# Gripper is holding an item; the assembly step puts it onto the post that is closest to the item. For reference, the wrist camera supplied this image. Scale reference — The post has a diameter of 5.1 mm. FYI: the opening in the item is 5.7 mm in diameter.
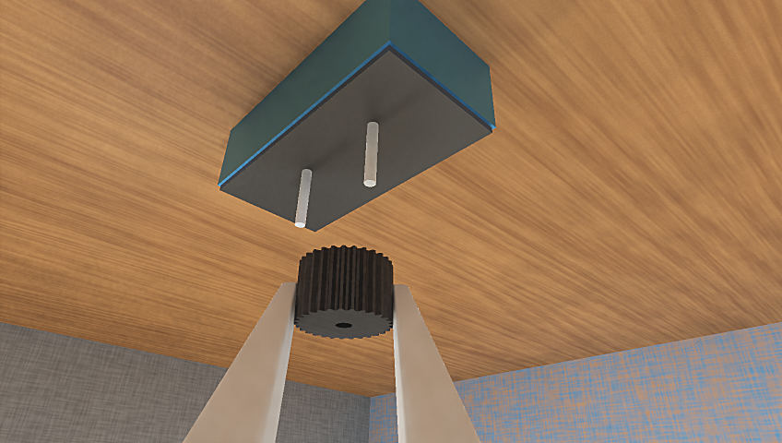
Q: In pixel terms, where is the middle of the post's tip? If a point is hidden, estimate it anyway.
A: [369, 183]
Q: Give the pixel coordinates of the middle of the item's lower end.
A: [346, 266]
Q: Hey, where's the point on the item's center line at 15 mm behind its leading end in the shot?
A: [344, 306]
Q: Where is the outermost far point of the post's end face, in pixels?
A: [369, 186]
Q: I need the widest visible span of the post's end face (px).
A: 12 px
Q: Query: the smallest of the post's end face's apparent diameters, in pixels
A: 7 px
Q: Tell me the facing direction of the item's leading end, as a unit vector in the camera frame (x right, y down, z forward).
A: [0.00, -0.88, 0.48]
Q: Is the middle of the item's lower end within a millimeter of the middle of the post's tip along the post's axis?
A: No
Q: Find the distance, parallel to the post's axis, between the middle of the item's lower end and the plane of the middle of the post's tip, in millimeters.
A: 45 mm
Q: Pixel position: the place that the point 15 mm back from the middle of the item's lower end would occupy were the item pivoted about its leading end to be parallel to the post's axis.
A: [343, 306]
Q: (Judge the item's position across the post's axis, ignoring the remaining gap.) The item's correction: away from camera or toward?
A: Away from the camera.
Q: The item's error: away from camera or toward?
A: Toward the camera.
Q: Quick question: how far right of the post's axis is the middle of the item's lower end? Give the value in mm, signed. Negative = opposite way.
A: -7
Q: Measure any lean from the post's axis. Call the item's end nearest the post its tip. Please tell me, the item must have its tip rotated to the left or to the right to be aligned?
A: To the right.
